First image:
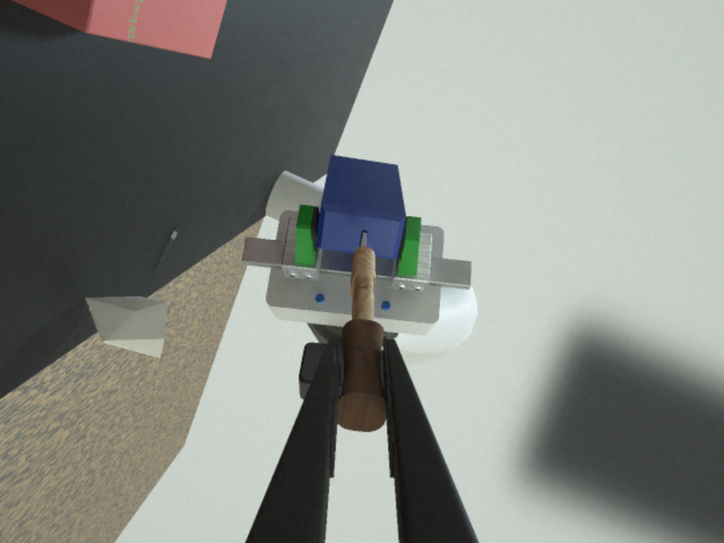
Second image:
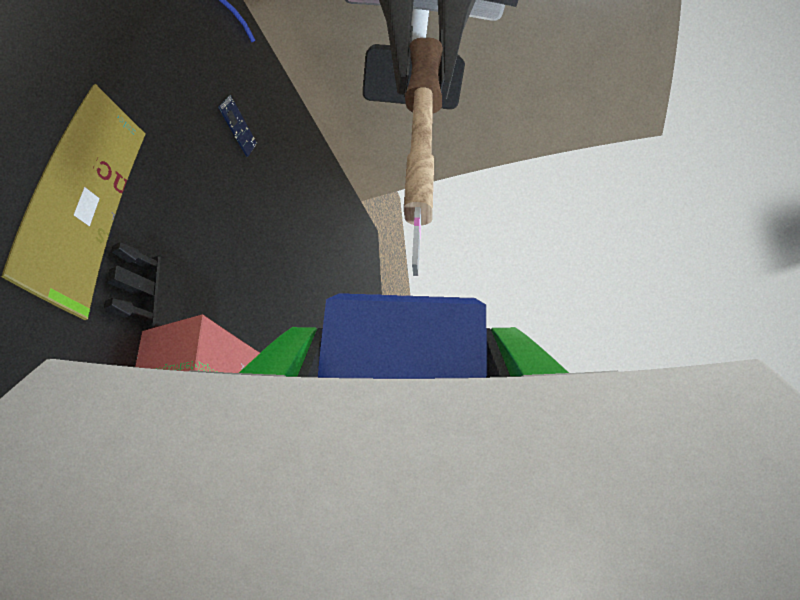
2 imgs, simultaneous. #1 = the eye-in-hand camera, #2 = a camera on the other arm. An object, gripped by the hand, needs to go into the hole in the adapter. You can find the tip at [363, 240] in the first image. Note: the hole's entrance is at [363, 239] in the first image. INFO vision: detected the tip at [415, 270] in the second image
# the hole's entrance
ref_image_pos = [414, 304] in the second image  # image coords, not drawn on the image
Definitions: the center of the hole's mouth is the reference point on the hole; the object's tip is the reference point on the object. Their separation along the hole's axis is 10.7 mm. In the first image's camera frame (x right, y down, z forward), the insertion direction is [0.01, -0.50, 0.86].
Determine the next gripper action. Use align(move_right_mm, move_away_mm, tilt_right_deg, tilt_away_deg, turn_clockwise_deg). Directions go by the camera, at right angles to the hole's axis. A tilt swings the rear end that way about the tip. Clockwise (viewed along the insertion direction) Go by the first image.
align(-0.1, 4.6, 0, 0, 0)
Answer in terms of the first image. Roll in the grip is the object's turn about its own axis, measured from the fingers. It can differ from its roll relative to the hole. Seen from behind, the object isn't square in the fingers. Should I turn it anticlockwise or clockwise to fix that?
anticlockwise
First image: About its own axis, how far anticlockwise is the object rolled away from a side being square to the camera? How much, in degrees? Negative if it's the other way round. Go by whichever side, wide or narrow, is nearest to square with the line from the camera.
-8
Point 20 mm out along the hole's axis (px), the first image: [362, 262]
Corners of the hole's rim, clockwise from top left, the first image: [361, 229], [367, 230], [364, 248], [358, 247]
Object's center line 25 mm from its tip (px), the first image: [362, 273]
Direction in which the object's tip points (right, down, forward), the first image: [0.01, -0.50, 0.86]
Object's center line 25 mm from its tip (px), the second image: [419, 188]
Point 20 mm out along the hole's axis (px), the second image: [418, 229]
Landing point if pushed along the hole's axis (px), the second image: [413, 310]
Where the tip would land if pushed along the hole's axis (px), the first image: [363, 229]
